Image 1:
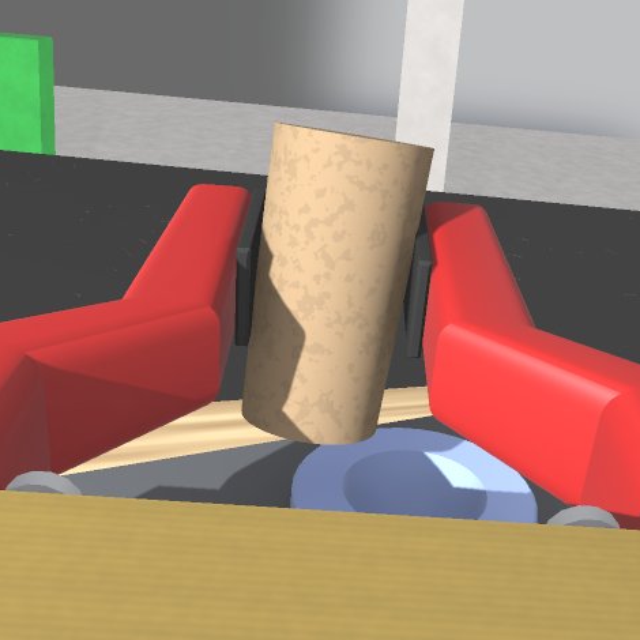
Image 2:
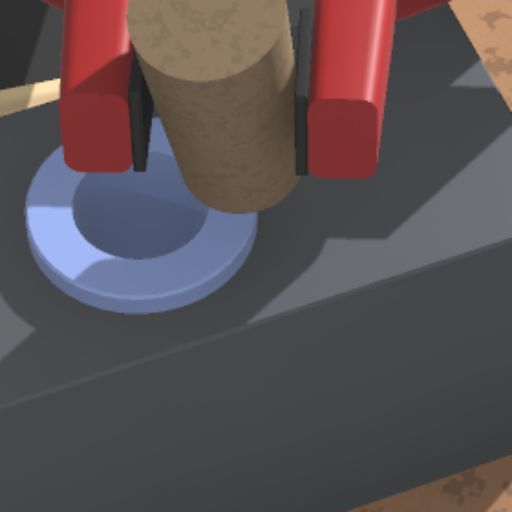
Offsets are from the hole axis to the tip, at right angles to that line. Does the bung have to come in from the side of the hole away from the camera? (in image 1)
No
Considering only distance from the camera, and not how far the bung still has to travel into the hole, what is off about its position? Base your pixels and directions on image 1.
It is too close to the camera
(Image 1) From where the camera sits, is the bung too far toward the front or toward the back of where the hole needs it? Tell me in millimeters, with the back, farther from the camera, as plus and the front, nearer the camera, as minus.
-1.5 mm
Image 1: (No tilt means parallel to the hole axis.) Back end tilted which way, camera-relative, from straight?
Away from the camera.
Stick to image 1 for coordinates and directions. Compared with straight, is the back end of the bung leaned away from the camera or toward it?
Away from the camera
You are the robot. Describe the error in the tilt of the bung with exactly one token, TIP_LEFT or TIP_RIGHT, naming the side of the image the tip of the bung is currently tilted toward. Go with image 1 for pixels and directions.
TIP_LEFT
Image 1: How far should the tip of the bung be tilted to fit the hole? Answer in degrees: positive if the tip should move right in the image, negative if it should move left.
+4°
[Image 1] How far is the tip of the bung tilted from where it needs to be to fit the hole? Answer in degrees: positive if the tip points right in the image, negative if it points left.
-4°
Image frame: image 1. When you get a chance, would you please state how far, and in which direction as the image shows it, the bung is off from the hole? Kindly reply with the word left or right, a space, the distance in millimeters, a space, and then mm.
left 14.4 mm
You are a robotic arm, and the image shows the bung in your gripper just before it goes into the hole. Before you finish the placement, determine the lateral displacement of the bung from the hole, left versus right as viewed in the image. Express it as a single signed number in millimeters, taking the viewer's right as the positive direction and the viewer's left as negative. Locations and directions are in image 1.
-14.4 mm
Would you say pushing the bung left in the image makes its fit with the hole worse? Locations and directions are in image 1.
Yes
